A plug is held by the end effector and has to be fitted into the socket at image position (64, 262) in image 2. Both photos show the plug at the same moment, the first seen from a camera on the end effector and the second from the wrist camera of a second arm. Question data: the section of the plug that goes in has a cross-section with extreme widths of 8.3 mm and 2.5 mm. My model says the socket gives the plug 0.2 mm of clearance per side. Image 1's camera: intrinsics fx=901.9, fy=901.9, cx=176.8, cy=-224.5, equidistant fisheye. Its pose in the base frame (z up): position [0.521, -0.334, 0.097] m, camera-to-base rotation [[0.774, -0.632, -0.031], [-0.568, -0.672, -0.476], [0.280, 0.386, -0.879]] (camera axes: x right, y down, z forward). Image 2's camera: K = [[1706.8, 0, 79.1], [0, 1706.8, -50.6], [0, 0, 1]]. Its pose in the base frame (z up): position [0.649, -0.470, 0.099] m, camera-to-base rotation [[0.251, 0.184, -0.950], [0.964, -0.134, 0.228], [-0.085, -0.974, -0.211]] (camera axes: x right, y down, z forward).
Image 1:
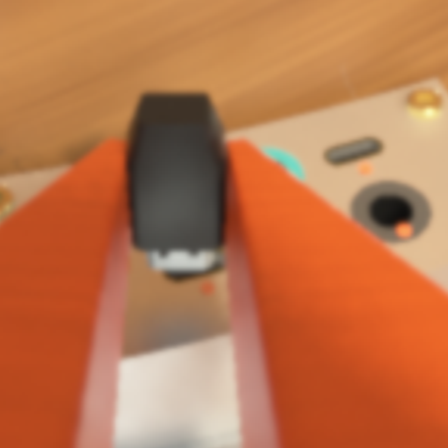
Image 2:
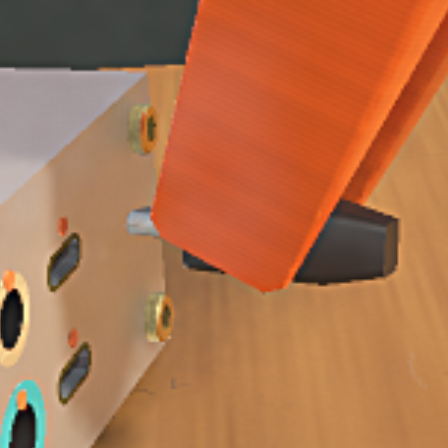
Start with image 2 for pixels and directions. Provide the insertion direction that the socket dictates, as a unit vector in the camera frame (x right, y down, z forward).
[-0.93, 0.00, 0.37]

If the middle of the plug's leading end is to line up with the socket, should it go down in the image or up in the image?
Down

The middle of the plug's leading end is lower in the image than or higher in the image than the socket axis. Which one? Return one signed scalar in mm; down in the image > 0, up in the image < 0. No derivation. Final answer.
-5.1

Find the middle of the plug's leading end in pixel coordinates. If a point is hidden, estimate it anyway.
[137, 219]

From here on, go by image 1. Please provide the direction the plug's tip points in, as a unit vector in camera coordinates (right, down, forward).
[0.02, 0.93, 0.36]

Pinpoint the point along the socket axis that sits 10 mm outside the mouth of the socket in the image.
[198, 223]

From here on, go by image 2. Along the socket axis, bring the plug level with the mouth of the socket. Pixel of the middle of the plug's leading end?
[73, 215]

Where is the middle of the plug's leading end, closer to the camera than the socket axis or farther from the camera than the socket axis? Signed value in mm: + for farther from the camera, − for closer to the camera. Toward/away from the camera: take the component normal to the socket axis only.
1.8

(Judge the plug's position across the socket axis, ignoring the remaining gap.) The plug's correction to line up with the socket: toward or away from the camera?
Toward

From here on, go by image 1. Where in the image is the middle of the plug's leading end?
[179, 262]

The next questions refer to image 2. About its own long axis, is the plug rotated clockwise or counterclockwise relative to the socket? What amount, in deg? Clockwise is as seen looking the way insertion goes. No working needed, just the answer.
16 deg clockwise

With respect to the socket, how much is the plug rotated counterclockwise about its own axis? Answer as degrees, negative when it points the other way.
-16

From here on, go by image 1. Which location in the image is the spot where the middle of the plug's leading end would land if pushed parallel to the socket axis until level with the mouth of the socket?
[180, 293]

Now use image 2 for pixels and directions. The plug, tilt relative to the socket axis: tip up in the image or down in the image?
Up

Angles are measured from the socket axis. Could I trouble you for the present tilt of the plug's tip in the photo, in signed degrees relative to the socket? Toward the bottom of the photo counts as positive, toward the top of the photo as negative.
-3°

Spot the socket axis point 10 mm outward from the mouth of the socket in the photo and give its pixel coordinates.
[150, 268]

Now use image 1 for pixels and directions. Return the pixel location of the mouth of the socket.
[198, 265]

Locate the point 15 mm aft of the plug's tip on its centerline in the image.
[177, 186]

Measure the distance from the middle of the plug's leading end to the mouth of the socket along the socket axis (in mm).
7.6

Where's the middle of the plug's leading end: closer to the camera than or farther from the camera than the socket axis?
Closer

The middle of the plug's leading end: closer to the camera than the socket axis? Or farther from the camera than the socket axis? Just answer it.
Closer
